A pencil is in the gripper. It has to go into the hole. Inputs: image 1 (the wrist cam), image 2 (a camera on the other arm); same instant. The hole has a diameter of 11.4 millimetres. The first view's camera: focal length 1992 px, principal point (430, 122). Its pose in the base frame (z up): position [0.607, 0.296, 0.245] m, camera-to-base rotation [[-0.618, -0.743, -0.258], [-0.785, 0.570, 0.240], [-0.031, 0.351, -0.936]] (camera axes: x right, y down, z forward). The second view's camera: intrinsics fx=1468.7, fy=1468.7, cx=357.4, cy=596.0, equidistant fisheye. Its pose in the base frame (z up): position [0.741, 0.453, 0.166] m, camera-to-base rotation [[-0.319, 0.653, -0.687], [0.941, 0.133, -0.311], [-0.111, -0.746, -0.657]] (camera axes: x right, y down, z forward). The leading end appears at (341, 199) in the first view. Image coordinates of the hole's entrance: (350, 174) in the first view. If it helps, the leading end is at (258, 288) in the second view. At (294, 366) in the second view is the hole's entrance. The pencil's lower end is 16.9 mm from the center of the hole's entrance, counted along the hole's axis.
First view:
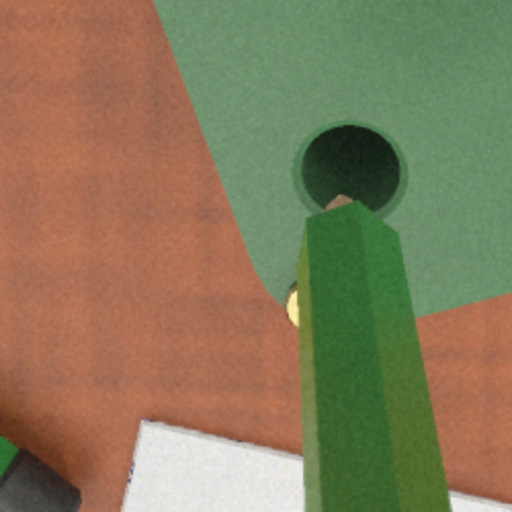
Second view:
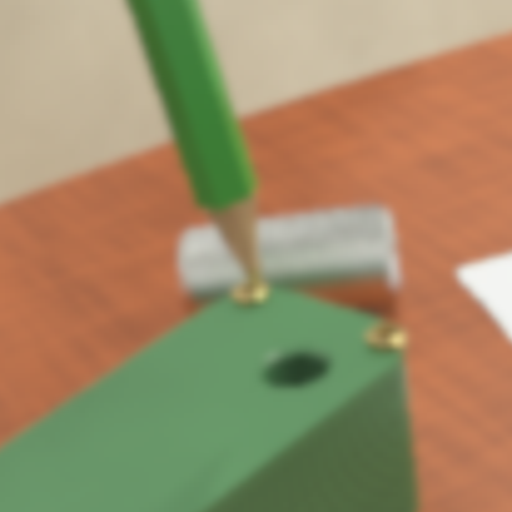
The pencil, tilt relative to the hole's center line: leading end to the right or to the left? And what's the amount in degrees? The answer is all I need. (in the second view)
7.8° right
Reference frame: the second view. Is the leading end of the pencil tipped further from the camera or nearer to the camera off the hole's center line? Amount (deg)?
3.1° nearer
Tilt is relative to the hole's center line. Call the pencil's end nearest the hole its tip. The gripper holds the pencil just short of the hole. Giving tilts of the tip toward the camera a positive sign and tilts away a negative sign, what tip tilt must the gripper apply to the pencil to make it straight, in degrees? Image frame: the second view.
-3.1°
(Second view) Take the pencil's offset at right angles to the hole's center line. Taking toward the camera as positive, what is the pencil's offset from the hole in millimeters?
1 mm
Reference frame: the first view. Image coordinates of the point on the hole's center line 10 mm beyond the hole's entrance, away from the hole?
(343, 209)
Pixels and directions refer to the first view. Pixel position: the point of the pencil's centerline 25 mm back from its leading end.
(350, 278)
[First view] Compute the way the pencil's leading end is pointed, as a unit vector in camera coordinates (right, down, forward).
[-0.08, -0.26, 0.96]
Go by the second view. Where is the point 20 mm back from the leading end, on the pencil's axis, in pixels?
(221, 179)
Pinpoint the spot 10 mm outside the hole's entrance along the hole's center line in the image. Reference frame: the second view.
(286, 316)
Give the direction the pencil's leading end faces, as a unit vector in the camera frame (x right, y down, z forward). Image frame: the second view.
[0.25, 0.75, 0.61]
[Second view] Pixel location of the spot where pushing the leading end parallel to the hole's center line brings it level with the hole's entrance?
(273, 374)
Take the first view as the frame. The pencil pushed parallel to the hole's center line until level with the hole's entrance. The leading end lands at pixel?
(352, 141)
